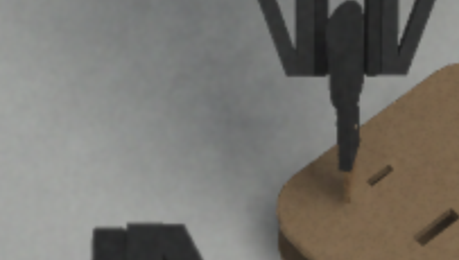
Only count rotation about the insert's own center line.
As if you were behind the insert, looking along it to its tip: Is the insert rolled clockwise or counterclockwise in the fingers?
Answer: Clockwise
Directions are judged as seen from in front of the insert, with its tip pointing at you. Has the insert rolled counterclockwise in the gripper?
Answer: Yes
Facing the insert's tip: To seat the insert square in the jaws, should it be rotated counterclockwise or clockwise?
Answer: Clockwise
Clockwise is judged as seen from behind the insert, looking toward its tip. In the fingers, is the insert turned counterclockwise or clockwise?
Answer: Clockwise
